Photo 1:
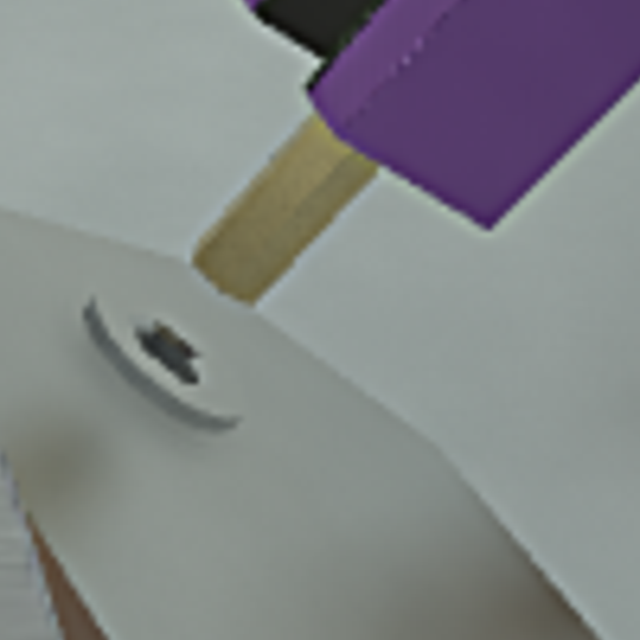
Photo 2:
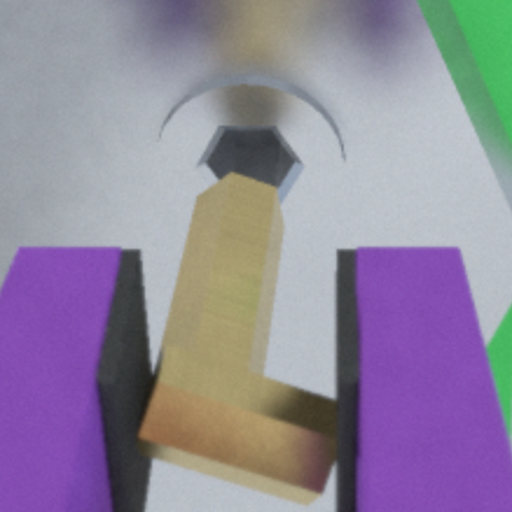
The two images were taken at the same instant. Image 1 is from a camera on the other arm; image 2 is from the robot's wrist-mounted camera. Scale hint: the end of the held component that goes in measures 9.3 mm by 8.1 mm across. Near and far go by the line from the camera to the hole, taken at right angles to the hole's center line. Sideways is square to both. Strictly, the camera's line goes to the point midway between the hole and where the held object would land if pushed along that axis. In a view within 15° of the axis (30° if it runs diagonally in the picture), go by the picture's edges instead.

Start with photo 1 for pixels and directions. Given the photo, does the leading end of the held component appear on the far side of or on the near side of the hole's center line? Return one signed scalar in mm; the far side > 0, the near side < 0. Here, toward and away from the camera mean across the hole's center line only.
-1

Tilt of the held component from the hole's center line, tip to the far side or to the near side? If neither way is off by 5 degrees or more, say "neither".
neither

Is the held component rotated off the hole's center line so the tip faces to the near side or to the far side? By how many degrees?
Far side, 2 degrees

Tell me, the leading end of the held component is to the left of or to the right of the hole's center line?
Left

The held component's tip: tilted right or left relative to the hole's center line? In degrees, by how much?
Left, 1 degree

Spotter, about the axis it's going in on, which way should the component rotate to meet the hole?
Counterclockwise

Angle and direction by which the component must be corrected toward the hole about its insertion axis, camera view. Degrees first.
23° counterclockwise

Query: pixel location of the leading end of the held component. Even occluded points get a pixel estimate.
[221, 277]

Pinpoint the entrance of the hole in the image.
[171, 351]

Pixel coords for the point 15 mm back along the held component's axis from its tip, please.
[316, 172]

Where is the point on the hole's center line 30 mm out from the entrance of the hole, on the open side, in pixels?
[357, 139]

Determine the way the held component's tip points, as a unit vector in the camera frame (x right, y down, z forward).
[-0.55, 0.71, 0.45]

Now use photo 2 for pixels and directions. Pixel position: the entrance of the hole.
[249, 167]

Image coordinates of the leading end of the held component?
[241, 208]

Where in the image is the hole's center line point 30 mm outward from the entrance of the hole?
[228, 344]

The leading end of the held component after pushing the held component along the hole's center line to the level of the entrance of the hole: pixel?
[248, 156]

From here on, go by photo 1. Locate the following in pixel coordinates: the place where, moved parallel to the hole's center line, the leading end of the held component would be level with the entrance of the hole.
[161, 346]

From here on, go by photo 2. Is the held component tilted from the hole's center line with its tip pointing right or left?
Right

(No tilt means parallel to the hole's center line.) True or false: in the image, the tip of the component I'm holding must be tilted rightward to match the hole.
False
